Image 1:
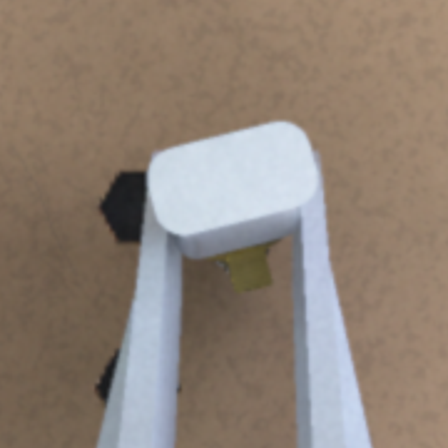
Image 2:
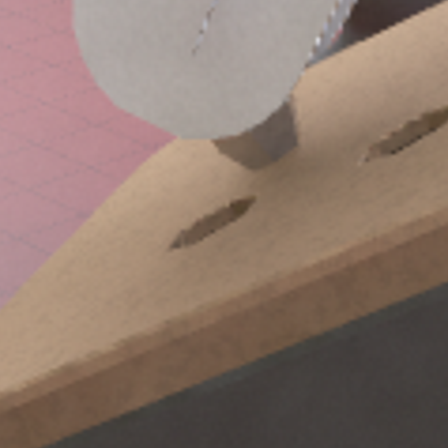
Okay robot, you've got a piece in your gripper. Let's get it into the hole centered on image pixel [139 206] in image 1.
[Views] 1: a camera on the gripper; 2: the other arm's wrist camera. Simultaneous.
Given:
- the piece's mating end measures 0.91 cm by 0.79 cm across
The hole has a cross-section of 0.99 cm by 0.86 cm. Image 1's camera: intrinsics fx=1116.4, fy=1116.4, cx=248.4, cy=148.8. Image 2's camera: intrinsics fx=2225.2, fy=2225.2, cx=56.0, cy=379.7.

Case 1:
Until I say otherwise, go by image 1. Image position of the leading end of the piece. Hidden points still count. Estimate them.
[238, 236]
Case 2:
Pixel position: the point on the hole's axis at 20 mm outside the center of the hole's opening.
[125, 193]
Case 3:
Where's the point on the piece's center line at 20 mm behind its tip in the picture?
[236, 216]
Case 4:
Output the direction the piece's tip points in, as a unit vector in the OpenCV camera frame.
[0.00, 0.18, 0.98]
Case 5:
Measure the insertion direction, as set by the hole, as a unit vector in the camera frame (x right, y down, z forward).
[-0.03, 0.12, 0.99]
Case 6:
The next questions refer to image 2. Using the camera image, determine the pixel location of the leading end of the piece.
[277, 154]
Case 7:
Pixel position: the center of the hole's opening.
[211, 222]
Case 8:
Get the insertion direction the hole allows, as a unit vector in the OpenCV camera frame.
[0.50, 0.84, 0.21]
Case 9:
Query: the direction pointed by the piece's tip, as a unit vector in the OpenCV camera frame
[0.56, 0.80, 0.20]
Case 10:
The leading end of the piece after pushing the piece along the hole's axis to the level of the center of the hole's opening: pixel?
[281, 162]
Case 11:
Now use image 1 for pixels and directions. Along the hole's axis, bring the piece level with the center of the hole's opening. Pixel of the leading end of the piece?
[238, 237]
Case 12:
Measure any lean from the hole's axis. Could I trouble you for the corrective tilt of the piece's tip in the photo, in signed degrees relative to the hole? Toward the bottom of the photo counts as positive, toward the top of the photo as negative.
-4°
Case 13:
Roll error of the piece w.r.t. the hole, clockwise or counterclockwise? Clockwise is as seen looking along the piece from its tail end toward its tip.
counterclockwise
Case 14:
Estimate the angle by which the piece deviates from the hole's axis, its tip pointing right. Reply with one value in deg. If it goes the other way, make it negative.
2
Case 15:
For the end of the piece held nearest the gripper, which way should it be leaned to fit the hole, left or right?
right
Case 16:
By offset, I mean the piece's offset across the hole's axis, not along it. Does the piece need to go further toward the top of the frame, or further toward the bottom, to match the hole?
Further toward the top
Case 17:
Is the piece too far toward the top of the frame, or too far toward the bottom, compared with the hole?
Too far toward the bottom
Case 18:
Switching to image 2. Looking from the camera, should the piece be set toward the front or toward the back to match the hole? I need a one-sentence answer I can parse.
It should be set toward the front.
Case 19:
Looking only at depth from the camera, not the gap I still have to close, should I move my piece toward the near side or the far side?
Toward the near side.
